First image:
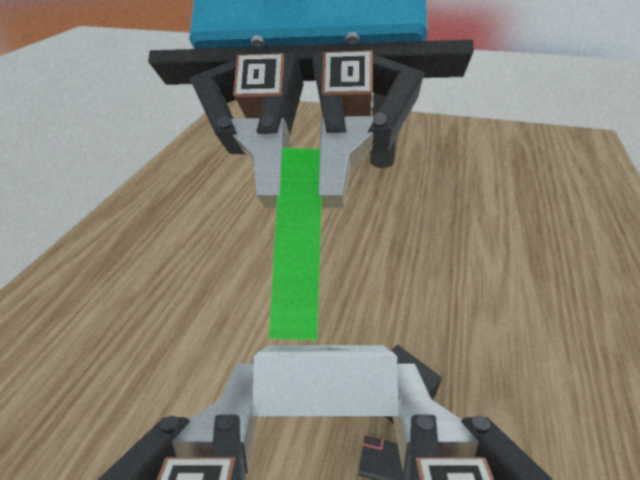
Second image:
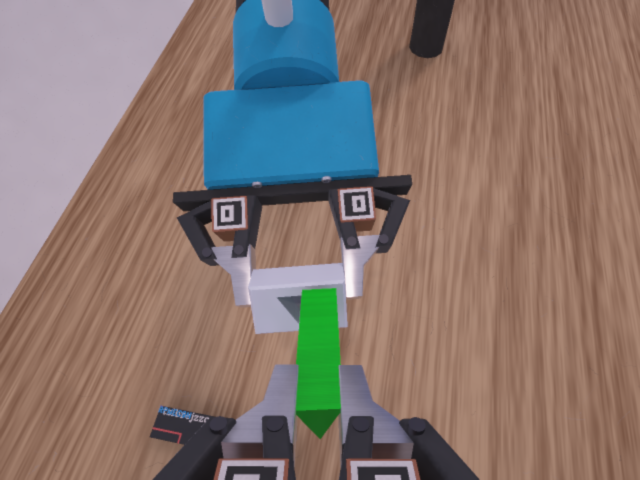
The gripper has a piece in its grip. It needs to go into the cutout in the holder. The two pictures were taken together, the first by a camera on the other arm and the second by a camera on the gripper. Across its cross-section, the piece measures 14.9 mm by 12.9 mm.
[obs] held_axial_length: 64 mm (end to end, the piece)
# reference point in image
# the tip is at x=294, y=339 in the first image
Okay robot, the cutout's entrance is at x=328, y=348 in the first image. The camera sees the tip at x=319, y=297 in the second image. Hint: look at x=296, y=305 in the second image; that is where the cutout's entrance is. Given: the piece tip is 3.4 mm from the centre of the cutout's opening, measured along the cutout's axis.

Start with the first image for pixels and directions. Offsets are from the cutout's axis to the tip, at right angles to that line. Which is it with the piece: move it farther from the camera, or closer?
Move it farther from the camera, 5.0 mm.

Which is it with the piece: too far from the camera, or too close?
Too close to the camera, 5.0 mm.

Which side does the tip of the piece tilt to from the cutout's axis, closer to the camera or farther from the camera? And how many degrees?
4° closer

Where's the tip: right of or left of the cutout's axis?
Left

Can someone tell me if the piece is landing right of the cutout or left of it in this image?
It's landing left of it.

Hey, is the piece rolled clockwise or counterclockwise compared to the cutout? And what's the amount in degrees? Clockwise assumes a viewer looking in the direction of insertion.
1° clockwise

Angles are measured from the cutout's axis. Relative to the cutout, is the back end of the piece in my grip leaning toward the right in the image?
Yes
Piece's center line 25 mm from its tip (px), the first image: x=297, y=261
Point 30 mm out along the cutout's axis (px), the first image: x=328, y=258
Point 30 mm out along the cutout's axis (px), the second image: x=293, y=347
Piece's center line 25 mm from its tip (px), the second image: x=319, y=334
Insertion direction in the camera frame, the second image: [-0.03, -0.39, 0.92]
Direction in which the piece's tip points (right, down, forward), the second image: [-0.01, -0.45, 0.90]
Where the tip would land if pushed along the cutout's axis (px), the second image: x=319, y=293
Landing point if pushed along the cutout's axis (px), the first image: x=294, y=350

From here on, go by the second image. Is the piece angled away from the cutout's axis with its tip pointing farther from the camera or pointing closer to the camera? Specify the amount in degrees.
4° closer

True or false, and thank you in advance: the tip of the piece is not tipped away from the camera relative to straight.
True
